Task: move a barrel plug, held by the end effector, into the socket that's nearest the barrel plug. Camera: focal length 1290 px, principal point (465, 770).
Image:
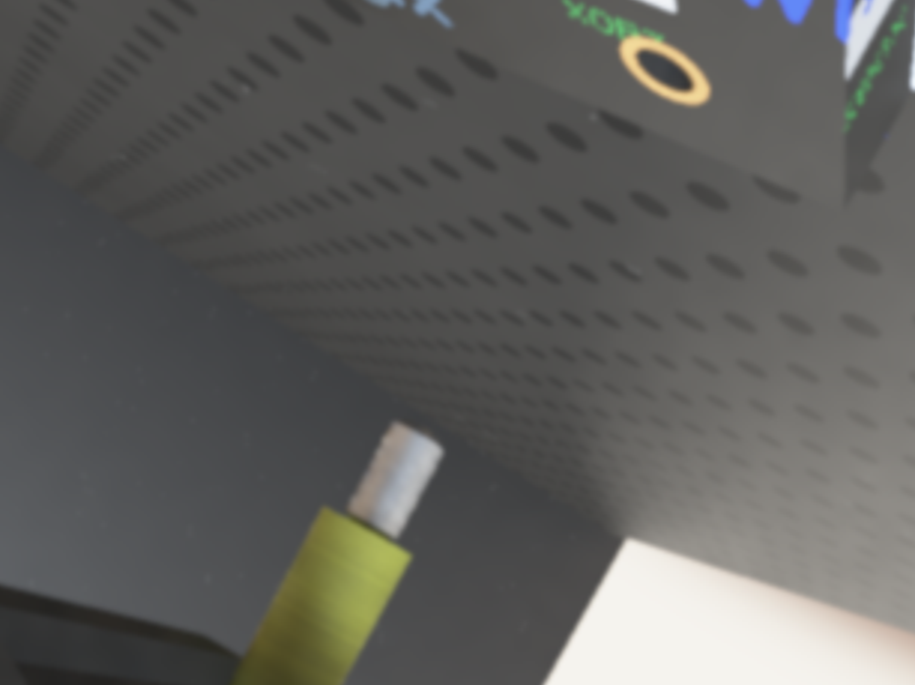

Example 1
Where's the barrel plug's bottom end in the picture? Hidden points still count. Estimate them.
(422, 429)
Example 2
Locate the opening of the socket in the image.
(664, 70)
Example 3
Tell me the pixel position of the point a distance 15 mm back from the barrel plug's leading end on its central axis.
(347, 568)
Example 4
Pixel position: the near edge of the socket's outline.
(672, 57)
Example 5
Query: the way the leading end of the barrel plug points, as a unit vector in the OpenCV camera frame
[0.48, -0.87, -0.11]
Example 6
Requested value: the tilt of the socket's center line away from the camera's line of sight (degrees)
68
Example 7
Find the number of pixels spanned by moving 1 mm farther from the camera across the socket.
4.9
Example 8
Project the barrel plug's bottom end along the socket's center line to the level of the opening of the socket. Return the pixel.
(616, 67)
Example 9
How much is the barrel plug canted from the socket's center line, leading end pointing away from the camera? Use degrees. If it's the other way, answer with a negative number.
0
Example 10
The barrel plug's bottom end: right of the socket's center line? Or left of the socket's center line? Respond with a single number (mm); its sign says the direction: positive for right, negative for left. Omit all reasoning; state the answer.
-4
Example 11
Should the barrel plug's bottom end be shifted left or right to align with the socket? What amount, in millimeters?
4 mm right
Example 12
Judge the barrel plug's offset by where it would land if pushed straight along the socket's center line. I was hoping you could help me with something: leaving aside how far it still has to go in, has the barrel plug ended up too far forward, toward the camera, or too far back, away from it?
back
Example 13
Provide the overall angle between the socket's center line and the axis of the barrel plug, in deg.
0
